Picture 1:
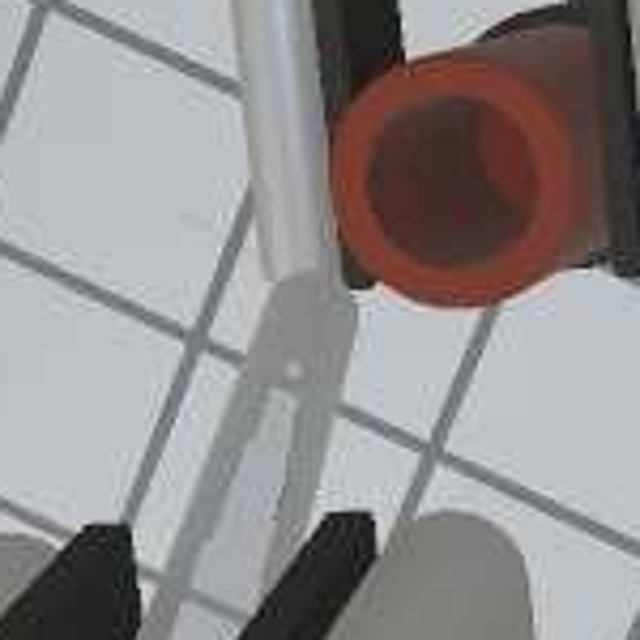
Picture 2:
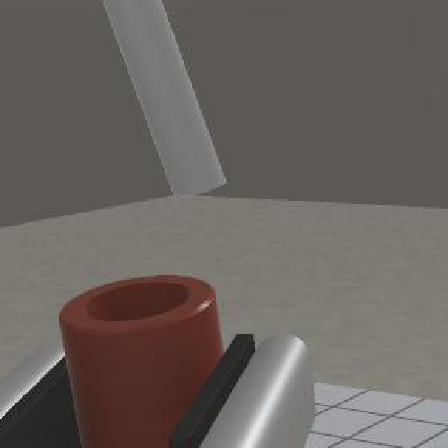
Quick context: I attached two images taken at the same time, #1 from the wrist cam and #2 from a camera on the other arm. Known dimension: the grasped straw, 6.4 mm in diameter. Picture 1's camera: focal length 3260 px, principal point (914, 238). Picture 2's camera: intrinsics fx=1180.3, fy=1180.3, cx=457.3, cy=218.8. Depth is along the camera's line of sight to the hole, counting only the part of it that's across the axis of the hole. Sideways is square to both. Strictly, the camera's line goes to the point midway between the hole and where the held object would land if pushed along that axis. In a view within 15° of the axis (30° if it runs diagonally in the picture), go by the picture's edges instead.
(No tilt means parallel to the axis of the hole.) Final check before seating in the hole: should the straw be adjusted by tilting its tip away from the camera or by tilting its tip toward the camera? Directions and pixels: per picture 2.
It should be adjusted by tilting its tip 10° away from the camera.

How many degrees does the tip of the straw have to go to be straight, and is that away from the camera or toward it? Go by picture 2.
10°, away from the camera

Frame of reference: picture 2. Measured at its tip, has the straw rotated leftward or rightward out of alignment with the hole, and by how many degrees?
Rightward, 11°

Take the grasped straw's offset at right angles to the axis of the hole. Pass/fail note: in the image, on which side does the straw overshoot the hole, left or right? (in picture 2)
Right

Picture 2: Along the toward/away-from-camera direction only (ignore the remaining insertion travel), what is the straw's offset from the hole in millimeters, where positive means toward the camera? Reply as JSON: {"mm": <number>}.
{"mm": -4.9}

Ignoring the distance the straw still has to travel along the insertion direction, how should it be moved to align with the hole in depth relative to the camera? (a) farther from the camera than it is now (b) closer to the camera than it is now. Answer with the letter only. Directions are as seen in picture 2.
b
